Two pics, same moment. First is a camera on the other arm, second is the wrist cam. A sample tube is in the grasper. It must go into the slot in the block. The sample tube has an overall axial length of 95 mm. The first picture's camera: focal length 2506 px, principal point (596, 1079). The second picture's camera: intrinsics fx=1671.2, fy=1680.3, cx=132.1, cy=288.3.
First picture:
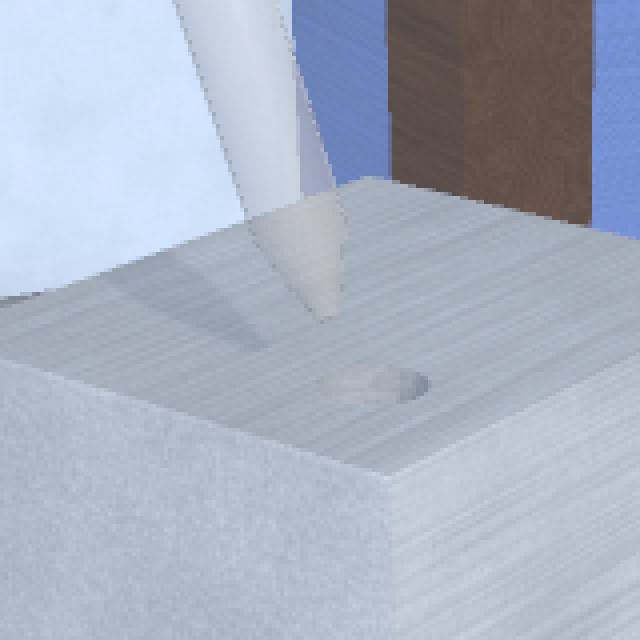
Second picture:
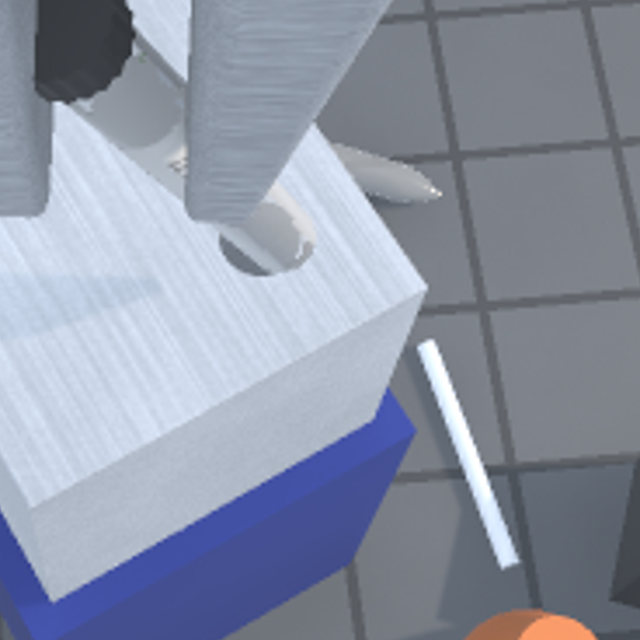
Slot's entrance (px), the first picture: (373, 385)
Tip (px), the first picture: (328, 318)
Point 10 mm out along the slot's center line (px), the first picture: (369, 287)
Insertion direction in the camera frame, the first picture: [-0.02, 0.81, 0.59]
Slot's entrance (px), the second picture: (259, 238)
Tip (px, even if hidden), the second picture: (294, 251)
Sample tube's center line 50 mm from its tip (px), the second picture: (195, 156)
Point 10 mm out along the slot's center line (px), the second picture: (264, 208)
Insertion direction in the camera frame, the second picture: [0.01, 0.38, 0.93]
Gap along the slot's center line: 9 mm
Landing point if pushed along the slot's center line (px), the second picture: (289, 276)
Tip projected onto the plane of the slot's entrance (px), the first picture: (332, 406)
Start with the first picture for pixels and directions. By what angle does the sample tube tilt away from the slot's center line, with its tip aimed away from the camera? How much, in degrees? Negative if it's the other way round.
-13
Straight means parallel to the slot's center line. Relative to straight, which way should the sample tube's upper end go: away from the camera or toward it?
Its upper end should go toward the camera.
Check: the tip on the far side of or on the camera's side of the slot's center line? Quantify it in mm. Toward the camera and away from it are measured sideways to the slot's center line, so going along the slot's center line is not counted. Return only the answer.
Camera's side, 6 mm
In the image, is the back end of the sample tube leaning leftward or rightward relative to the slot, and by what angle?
Leftward, 16°
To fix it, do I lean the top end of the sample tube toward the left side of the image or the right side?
Right side
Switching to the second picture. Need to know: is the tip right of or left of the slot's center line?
Right
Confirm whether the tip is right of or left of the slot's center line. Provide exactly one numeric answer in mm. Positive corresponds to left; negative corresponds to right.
-5
